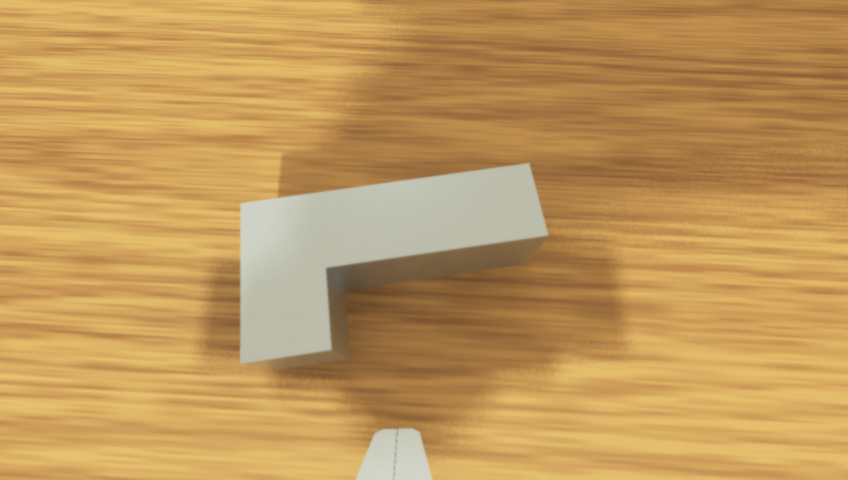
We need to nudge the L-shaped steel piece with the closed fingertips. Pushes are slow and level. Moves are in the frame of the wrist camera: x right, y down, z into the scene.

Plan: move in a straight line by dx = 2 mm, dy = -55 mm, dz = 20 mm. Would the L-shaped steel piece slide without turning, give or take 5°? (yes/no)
no

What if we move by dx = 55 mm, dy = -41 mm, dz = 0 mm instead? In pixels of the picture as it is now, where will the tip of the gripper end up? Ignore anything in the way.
(591, 286)

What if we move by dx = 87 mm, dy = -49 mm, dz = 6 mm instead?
(693, 259)

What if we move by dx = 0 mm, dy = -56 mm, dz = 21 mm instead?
(401, 234)
